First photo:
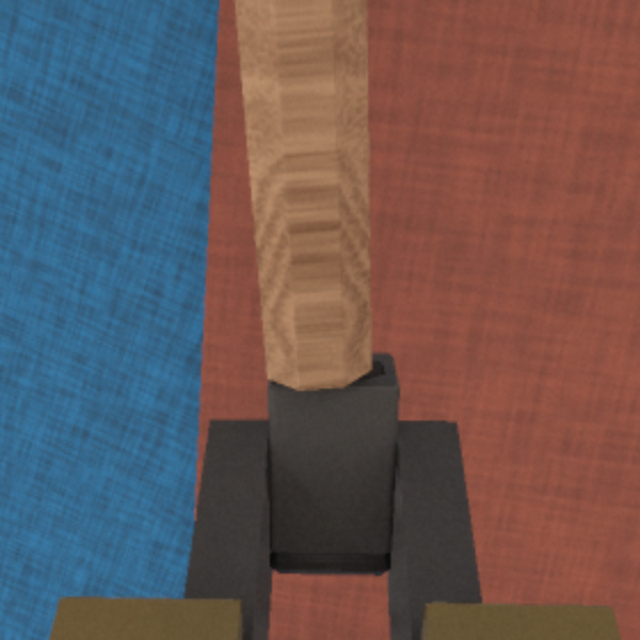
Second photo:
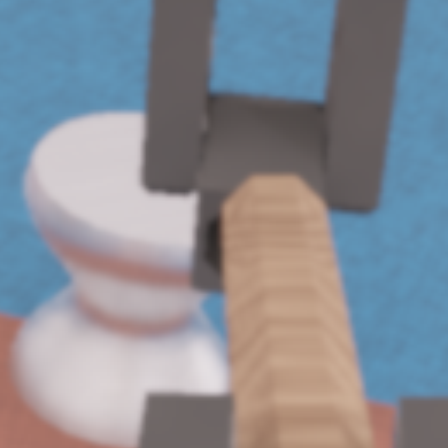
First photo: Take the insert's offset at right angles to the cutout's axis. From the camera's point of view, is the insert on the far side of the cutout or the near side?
The near side
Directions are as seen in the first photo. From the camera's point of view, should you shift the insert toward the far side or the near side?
The far side
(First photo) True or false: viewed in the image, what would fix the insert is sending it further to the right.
True
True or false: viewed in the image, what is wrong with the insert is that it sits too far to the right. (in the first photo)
False
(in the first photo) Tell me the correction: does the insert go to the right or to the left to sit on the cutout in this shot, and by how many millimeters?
To the right, 1.9 millimeters
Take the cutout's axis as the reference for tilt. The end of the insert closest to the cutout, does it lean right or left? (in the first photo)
It leans right.
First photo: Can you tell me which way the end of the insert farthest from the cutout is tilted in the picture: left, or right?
Left
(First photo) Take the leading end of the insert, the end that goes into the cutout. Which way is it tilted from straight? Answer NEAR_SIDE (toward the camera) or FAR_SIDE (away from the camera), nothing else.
FAR_SIDE
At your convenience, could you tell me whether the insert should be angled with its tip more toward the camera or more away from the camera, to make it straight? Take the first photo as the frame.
Toward
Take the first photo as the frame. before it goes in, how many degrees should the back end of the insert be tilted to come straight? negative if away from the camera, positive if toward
-11.1°
